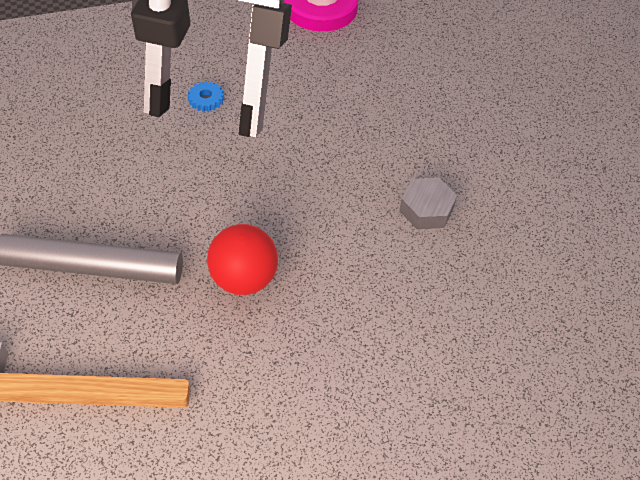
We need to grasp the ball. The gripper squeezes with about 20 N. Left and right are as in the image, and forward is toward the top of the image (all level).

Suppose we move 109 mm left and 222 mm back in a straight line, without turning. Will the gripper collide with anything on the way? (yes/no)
no
